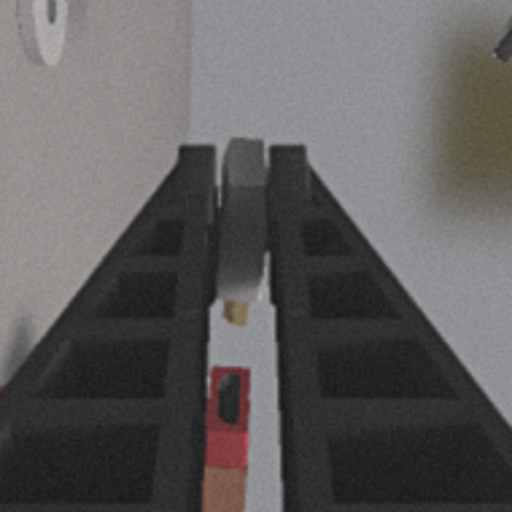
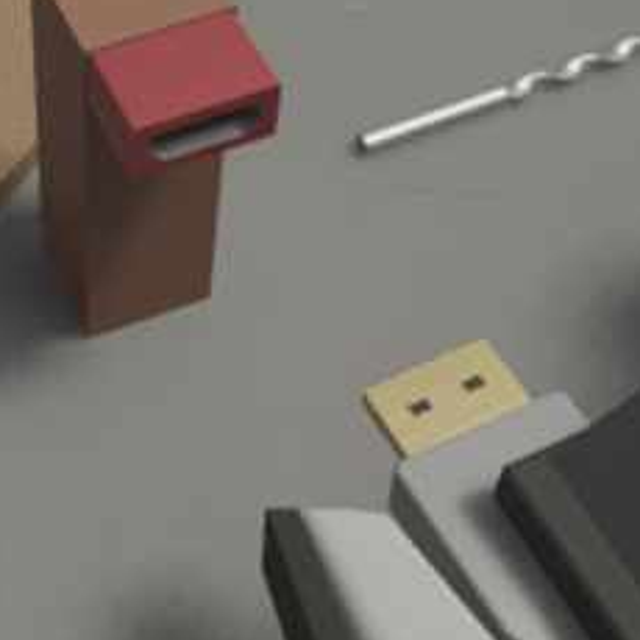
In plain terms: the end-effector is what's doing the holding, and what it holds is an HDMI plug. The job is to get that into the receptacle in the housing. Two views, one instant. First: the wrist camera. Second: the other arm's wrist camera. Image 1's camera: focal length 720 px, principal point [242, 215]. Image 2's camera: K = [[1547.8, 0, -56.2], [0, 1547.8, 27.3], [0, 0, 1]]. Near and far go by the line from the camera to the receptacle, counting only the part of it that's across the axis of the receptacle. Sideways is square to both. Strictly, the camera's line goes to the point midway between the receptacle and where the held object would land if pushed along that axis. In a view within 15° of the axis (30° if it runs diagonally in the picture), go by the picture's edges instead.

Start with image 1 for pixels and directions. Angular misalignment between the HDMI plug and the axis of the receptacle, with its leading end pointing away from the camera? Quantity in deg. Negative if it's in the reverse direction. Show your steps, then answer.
Leading end at [234, 299]
30 mm back along its center line: [245, 174]
If it were straight, that would be at [241, 169]
The difference has a component of 5.1 px toward the camera
At about 3.2 px/mm, that's 5.1 / 3.2 = 1.6 mm
Its tail end leans asin(1.6 / 30) = 3° that way, so its leading end points away from the camera
So: 3

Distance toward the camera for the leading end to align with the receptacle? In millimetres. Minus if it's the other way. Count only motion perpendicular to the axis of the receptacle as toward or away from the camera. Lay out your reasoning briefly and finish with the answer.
Image 1: leading end at [234, 299], receptacle at [228, 397]
Image 2: leading end at [420, 373], receptacle at [205, 133]
Let g be the gap along the axis, d the offset away from image 1's camera, and s the offset to the right in image 1
s ≈ 0.2 mm
In image 1 it looks 18.6 mm out along the axis: 0.64 g + 0.77 d = 18.6
In image 2 it looks 32.1 mm out along the axis: 0.83 g - 0.2 d - 0.52 s = 32.1
Solving: g = 37.2 mm, d = -6.7 mm
So: -6.7

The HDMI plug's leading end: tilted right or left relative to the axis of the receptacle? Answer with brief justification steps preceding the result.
Leading end at [234, 299]
30 mm back along its center line: [245, 174]
If it were straight, that would be at [241, 169]
The difference has a component of 4.7 px right
At about 5.9 px/mm, that's 4.7 / 5.9 = 0.8 mm
Its tail end leans asin(0.8 / 30) = 2° that way, so its leading end points left
So: Left

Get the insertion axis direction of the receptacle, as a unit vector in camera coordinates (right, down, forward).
[-0.04, 0.81, 0.59]

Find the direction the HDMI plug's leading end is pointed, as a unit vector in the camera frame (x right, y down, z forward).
[-0.07, 0.77, 0.63]

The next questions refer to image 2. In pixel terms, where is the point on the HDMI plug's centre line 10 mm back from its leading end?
[478, 453]

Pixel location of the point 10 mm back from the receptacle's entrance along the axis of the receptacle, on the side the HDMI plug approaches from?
[243, 196]

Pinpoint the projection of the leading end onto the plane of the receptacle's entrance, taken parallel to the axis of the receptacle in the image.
[256, 115]

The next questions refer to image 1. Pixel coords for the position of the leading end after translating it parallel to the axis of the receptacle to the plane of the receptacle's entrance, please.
[228, 420]
